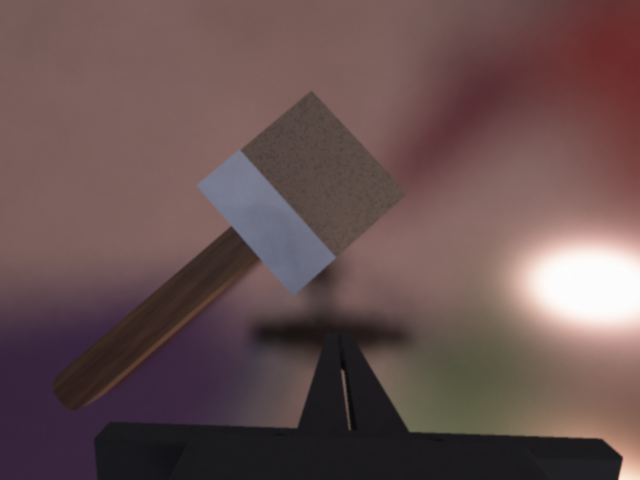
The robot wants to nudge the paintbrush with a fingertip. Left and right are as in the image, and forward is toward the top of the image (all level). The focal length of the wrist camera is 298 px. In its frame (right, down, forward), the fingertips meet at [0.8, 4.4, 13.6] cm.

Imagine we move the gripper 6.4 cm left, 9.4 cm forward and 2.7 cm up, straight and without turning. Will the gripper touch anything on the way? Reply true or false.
false

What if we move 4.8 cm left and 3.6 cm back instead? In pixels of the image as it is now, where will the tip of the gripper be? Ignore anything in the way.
[229, 419]

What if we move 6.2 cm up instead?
[354, 391]
